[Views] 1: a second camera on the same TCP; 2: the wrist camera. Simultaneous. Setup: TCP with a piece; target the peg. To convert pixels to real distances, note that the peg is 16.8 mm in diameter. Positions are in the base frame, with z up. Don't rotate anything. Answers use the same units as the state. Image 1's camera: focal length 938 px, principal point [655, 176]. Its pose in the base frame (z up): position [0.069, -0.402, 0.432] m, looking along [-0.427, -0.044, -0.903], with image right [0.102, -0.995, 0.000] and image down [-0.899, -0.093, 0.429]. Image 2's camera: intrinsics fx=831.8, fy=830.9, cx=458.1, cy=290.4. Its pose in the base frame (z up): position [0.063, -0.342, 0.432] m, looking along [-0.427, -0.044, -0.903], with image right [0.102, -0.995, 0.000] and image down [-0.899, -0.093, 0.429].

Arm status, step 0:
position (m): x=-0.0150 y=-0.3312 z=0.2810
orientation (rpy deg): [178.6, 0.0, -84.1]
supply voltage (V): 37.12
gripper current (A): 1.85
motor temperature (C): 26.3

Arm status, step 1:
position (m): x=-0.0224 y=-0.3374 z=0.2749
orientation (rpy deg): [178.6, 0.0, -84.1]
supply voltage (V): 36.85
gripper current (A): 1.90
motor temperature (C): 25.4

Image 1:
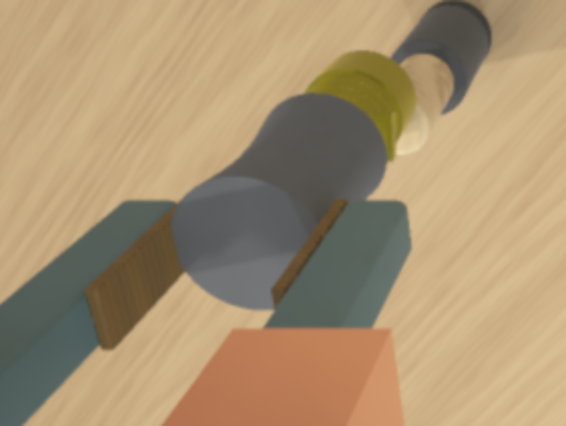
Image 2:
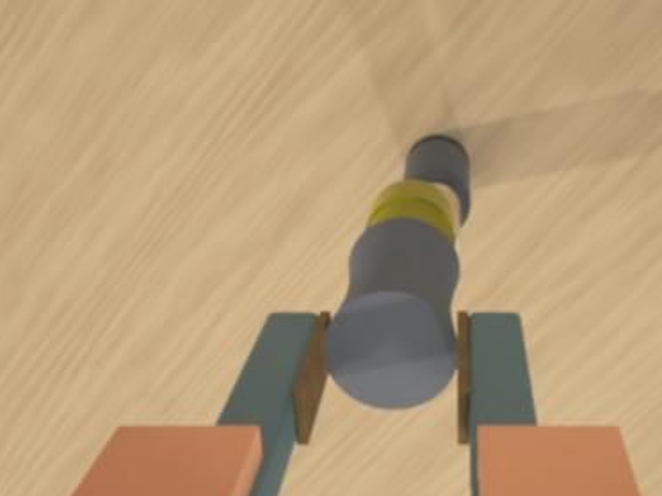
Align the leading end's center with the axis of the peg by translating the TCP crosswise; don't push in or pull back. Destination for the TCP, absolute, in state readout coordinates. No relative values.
x=-0.0311 y=-0.3436 z=0.2749
